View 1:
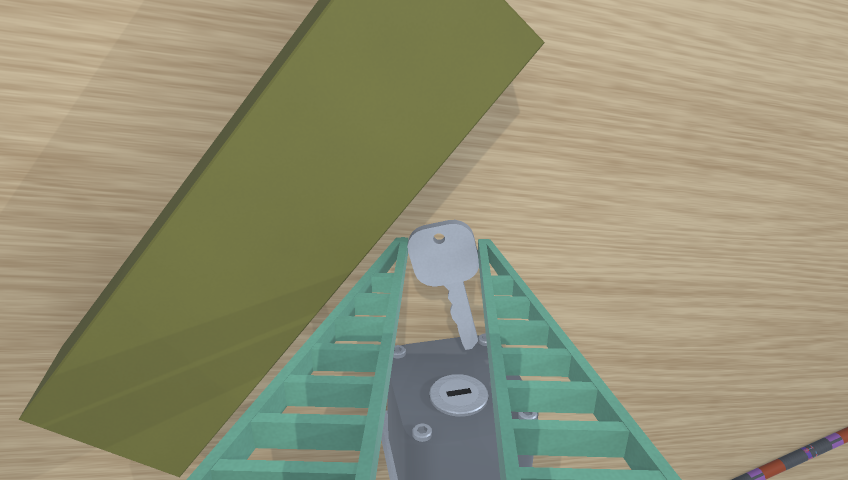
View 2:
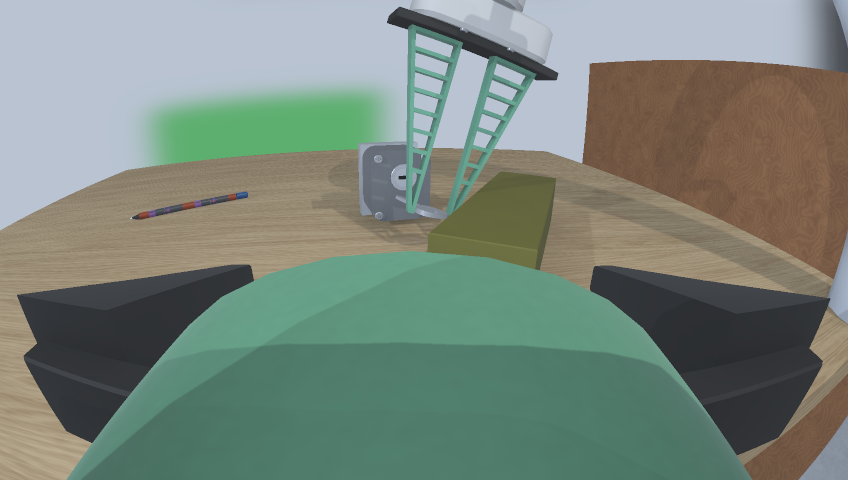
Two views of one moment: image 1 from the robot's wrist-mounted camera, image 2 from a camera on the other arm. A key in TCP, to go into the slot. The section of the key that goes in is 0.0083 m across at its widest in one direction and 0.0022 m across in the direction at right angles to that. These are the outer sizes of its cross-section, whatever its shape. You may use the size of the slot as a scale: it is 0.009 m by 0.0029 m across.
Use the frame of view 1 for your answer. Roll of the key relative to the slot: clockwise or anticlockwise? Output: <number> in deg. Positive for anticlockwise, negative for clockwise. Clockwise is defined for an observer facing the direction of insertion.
-15
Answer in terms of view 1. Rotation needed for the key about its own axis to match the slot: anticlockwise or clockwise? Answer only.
Anticlockwise
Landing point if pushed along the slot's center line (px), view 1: [467, 368]
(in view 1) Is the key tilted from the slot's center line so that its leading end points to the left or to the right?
Right
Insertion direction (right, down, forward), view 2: [-0.32, -0.36, 0.88]
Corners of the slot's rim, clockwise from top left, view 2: [398, 175], [409, 175], [409, 179], [398, 179]
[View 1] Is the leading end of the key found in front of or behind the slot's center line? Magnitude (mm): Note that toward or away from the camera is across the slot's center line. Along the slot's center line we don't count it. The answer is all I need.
Behind, 14.2 mm
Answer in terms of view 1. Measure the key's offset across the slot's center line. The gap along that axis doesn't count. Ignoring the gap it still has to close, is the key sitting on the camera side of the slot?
No
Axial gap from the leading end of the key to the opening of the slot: 9.6 mm
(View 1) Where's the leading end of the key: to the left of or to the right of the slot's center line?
Right
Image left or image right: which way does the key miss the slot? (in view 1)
Image right
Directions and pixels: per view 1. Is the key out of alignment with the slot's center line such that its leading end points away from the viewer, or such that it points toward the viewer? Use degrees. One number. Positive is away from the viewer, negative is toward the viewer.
3
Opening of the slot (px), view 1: [458, 392]
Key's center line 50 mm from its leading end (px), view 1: [437, 231]
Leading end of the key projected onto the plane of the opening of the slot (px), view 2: [395, 193]
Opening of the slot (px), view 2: [404, 177]
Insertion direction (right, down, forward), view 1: [-0.01, 0.91, 0.42]
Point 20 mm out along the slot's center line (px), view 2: [411, 182]
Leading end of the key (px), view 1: [468, 347]
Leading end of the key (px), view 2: [398, 196]
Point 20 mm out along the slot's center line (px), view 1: [460, 346]
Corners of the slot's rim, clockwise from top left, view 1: [445, 391], [469, 387], [472, 393], [447, 396]
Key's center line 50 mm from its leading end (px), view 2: [436, 215]
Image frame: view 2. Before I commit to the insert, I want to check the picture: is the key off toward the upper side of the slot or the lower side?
It's off toward the lower side in the picture.
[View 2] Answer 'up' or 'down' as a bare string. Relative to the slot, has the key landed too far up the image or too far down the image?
down
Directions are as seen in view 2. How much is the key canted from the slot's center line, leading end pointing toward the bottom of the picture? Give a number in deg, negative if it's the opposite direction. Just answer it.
-1
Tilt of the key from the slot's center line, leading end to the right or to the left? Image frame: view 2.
Left
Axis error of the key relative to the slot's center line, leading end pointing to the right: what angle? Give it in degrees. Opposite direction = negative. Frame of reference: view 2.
-14
